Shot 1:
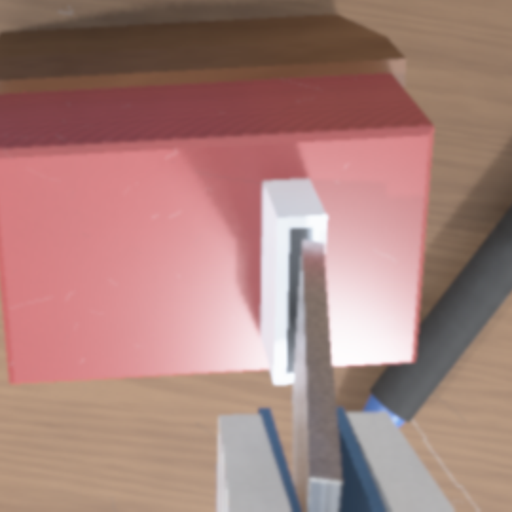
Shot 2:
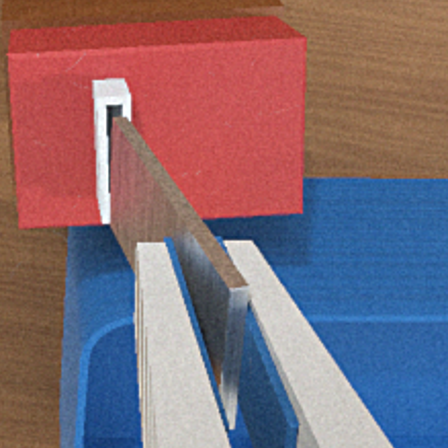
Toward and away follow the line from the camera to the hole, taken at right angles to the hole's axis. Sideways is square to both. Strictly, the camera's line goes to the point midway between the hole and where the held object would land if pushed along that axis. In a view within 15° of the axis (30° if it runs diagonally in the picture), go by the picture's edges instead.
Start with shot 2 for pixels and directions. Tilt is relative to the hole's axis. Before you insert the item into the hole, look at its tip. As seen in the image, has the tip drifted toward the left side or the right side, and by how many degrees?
The left side, 10 degrees
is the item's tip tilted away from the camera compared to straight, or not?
no
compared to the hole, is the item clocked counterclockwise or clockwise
clockwise
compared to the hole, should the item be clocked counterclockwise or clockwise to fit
counterclockwise
